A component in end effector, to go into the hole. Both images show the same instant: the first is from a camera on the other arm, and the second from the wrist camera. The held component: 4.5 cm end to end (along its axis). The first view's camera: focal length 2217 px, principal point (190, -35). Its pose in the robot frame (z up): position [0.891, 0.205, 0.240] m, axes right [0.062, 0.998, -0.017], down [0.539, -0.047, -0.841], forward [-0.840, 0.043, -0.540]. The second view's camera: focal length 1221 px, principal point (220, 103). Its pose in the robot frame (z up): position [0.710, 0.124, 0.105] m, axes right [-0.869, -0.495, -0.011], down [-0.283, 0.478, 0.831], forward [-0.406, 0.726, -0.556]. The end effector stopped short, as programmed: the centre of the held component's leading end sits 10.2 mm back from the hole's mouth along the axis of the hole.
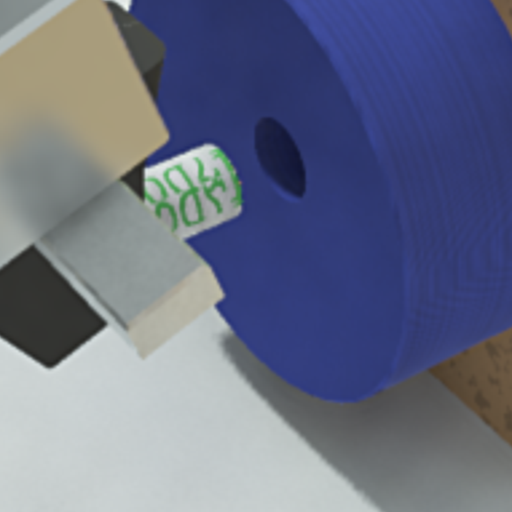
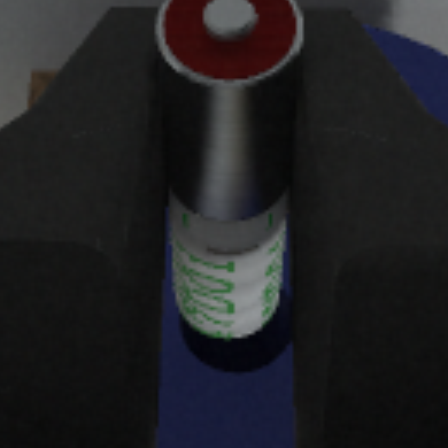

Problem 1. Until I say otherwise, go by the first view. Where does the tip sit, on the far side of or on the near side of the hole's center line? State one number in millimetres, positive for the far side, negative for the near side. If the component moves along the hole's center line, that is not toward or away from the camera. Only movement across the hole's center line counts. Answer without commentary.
-2
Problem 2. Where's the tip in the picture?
(222, 179)
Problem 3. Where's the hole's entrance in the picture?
(279, 159)
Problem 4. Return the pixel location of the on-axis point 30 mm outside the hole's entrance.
(94, 237)
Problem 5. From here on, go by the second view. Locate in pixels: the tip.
(227, 291)
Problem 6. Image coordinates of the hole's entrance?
(236, 317)
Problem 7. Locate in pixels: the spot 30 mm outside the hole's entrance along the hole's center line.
(240, 177)
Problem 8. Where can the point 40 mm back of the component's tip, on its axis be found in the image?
(229, 57)
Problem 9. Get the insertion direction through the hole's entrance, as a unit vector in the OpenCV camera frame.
[0.00, 0.56, 0.83]
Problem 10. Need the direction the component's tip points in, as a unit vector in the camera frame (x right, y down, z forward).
[0.00, 0.56, 0.83]
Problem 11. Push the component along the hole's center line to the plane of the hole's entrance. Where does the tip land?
(226, 332)
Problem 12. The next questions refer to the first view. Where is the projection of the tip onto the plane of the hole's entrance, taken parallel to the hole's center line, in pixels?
(284, 153)
